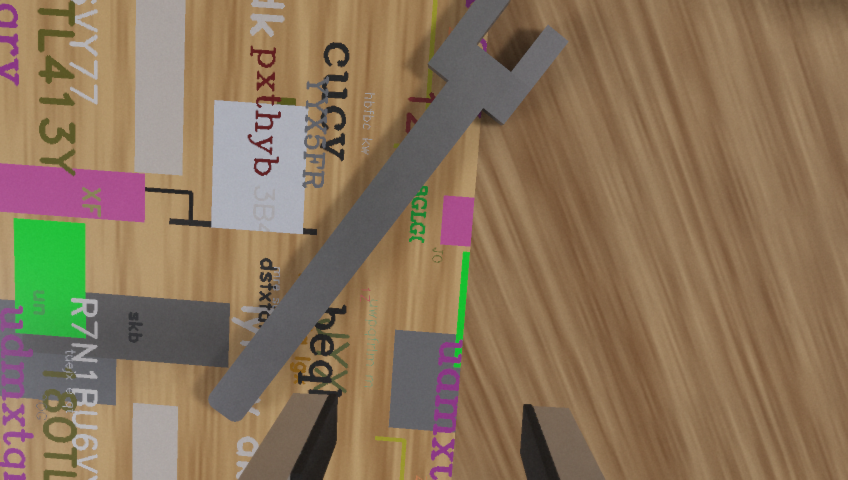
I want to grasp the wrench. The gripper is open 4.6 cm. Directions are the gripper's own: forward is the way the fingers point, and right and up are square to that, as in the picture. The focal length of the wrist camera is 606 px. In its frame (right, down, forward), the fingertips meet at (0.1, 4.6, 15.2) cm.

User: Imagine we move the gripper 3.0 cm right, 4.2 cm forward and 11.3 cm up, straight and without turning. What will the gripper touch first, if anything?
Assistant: Nothing

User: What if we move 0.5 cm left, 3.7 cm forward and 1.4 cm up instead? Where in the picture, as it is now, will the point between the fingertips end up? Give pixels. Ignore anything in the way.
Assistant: (417, 327)
